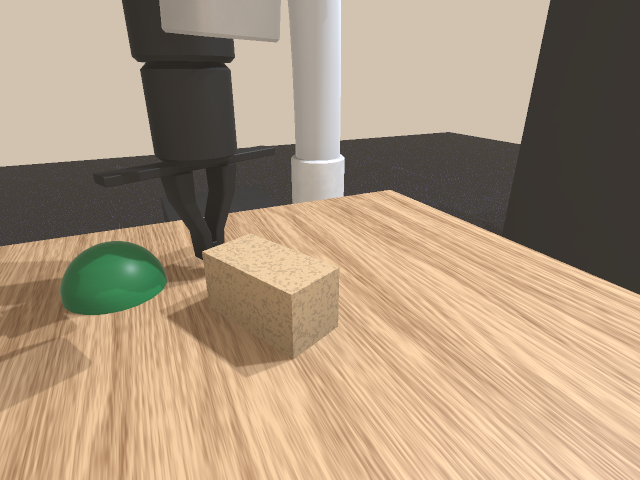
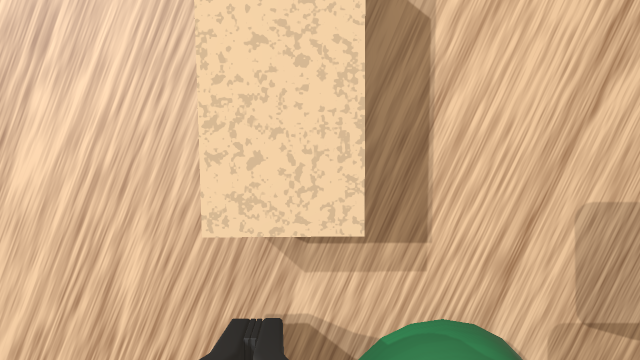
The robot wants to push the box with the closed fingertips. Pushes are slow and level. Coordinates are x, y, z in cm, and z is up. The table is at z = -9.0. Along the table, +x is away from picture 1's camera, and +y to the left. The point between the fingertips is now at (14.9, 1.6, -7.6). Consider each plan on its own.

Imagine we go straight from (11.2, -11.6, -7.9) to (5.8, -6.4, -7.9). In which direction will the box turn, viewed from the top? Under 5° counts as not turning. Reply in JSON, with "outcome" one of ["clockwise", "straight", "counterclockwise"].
{"outcome": "clockwise"}

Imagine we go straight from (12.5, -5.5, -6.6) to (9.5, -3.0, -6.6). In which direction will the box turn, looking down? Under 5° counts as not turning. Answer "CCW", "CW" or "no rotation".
CCW

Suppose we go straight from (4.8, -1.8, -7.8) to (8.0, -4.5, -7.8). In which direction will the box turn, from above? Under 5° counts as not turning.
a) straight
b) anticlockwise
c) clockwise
b

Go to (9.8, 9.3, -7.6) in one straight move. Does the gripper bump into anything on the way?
Yes.

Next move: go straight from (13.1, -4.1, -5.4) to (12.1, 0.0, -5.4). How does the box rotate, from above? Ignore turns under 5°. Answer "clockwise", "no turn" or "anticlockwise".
anticlockwise

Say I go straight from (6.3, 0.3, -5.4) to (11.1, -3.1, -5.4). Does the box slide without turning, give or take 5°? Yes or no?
No

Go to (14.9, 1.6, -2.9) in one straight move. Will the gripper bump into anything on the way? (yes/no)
no

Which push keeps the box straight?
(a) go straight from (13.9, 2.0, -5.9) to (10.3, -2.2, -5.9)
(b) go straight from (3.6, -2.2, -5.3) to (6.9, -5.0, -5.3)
(a)

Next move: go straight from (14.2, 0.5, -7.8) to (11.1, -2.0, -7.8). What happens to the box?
It slides along with almost no turn.

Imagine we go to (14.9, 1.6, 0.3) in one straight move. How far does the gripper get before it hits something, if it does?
All the way
